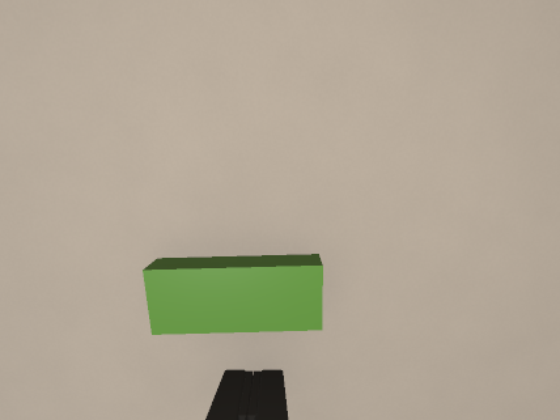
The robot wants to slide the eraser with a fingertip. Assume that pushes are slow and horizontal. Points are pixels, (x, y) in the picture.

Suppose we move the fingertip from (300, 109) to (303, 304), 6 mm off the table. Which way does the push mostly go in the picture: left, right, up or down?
down

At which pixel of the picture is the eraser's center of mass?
(237, 293)

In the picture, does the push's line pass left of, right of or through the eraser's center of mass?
Right of it

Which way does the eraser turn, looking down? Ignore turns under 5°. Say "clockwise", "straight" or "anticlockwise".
clockwise
